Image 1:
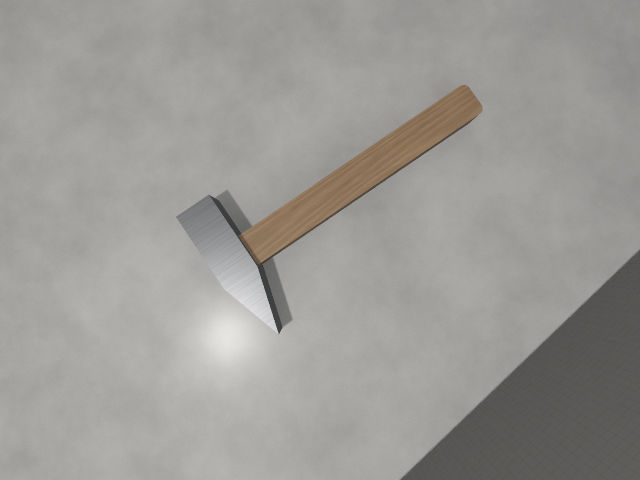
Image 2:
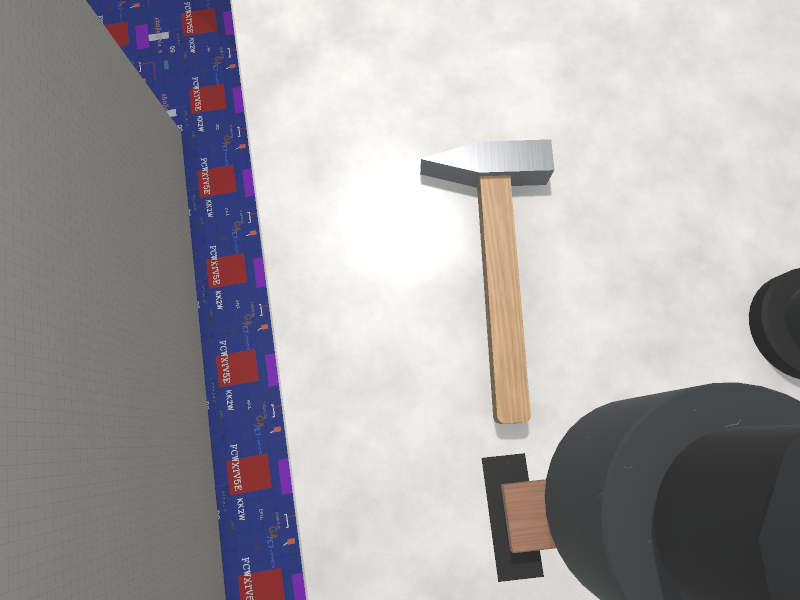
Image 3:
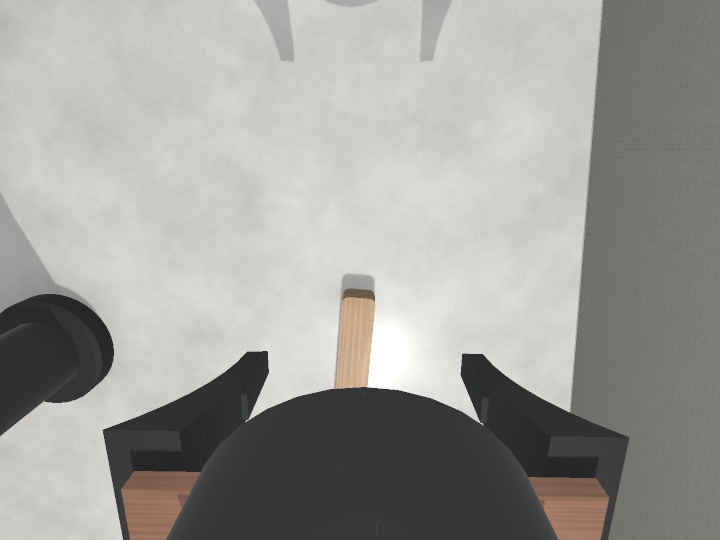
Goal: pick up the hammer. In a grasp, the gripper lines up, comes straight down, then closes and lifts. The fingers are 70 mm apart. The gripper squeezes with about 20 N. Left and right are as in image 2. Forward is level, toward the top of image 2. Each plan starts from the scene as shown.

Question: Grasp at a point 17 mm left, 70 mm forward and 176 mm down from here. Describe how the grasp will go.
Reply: It swings in the fingers, since they grip too far from its center of mass.

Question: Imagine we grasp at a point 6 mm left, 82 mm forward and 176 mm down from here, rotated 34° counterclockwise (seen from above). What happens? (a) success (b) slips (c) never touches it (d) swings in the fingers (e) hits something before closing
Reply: d

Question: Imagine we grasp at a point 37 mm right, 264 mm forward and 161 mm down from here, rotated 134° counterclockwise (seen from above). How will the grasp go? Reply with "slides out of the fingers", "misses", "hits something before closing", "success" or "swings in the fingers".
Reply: slides out of the fingers

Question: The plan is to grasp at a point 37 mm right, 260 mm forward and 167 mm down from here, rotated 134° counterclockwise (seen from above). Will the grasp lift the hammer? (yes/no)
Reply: no

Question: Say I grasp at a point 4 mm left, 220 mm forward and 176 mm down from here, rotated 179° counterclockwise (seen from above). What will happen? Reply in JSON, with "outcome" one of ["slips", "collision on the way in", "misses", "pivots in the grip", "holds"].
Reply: {"outcome": "holds"}
